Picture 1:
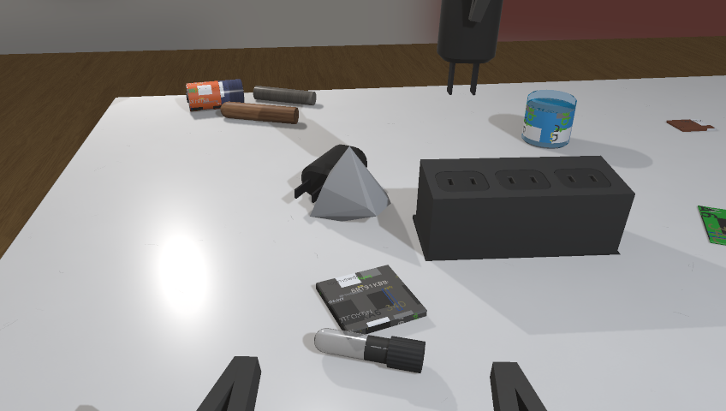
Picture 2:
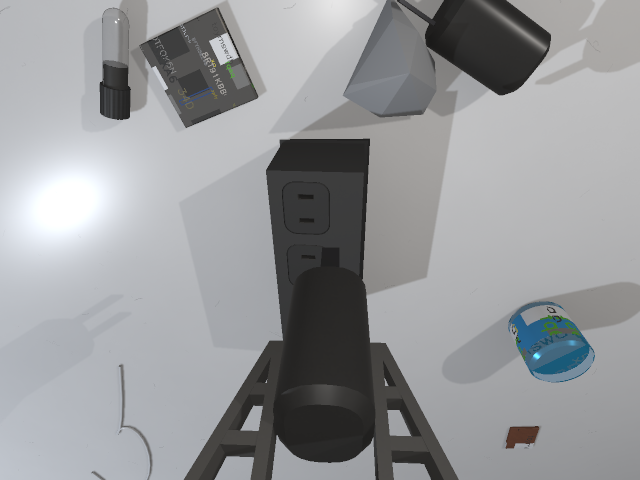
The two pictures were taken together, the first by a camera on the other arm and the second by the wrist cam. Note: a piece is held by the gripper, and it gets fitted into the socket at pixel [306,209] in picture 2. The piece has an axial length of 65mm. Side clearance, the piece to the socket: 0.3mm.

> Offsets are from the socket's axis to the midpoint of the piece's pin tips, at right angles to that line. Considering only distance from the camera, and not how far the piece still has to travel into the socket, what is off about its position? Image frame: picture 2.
It is too close to the camera
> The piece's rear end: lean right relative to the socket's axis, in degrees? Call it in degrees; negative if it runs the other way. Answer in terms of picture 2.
3.5
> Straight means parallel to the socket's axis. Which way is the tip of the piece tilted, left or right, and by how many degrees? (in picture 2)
Left, 3.5 degrees
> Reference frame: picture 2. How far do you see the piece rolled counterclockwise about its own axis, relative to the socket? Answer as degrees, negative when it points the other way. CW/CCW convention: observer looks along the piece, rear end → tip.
0.3
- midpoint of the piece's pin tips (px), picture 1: (460, 93)
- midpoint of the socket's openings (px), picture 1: (461, 181)
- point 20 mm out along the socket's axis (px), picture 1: (466, 148)
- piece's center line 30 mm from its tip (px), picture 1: (467, 36)
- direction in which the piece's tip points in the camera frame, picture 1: [-0.03, 0.87, 0.49]
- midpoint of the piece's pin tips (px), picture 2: (331, 262)
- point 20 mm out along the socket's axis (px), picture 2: (300, 230)
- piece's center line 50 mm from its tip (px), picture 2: (326, 378)
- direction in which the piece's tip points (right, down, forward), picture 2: [0.05, -0.55, 0.83]
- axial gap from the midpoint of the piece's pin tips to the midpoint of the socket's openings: 45.2 mm
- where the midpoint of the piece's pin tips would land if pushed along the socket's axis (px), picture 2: (339, 206)
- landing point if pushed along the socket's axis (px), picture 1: (452, 167)
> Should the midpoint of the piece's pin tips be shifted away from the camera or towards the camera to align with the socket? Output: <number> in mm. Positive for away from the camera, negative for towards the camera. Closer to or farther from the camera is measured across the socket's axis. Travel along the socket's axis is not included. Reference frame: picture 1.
-14.5
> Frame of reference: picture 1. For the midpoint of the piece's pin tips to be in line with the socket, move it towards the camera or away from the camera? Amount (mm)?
towards, 14.5 mm
